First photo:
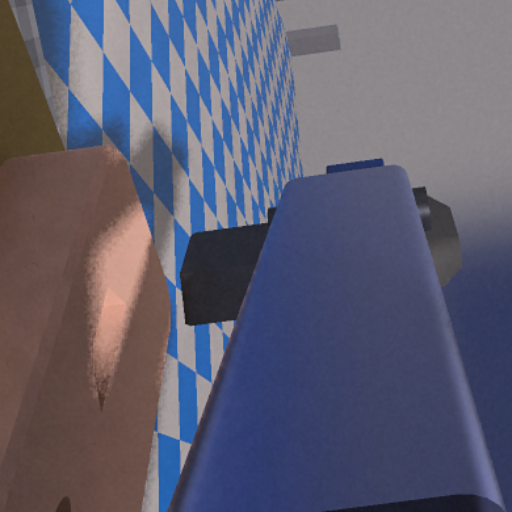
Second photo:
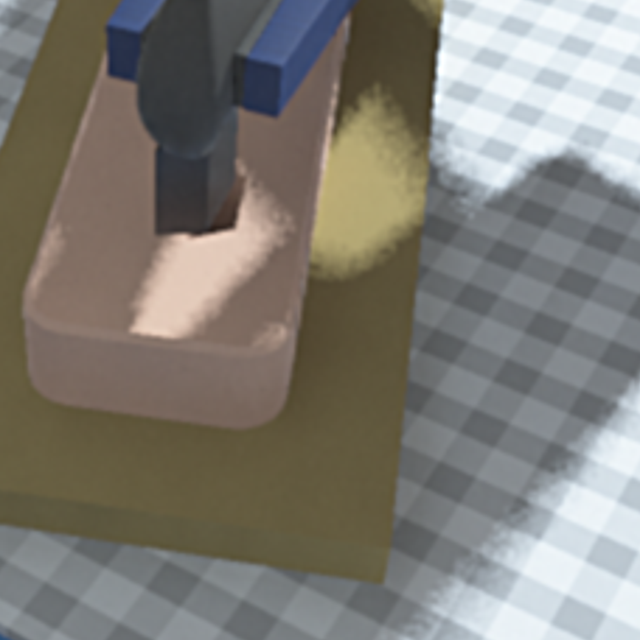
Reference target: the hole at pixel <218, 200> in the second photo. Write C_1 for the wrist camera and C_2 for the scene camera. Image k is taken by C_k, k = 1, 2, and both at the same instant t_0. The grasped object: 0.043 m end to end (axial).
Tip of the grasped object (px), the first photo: (189, 271)
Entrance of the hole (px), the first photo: (107, 337)
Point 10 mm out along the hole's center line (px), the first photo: (174, 328)
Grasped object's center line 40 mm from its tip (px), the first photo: (437, 238)
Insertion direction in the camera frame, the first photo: [-0.99, 0.14, 0.02]
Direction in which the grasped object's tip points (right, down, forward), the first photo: [-0.99, 0.14, 0.02]
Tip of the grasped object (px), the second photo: (199, 203)
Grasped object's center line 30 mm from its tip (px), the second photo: (204, 44)
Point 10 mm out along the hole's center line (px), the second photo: (220, 153)
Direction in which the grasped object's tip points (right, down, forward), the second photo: [0.03, 0.69, 0.72]
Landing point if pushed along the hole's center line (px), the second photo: (198, 253)
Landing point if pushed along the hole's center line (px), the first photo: (124, 280)
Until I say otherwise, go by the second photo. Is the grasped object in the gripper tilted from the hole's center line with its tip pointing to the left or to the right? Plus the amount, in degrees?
0°
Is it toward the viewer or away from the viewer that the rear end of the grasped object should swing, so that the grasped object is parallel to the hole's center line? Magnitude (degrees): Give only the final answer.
0°
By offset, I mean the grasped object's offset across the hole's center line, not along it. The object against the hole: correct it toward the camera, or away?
away
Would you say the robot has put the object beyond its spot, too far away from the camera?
No
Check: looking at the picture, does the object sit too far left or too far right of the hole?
Too far left
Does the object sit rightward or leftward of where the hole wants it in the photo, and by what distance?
Leftward, 3 mm
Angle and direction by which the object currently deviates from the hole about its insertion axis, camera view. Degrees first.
12° clockwise
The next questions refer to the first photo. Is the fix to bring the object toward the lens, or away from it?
Toward the lens, 10 mm.
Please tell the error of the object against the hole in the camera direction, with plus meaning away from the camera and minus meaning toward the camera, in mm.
+10 mm
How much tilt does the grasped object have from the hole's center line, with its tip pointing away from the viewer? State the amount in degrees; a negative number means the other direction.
0
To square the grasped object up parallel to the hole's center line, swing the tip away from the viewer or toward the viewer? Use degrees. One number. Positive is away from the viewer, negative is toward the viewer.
0
